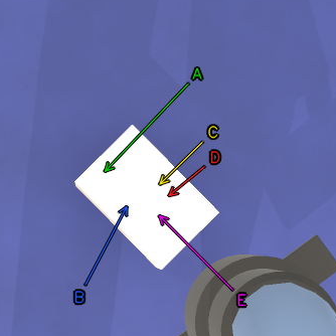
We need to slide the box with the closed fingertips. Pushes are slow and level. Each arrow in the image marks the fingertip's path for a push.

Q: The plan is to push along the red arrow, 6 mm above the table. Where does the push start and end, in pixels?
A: From (204, 166) to (169, 195)

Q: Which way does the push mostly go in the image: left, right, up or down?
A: left

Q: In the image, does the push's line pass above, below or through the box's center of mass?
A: Below it

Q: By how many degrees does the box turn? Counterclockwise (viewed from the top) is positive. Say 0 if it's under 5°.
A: -14
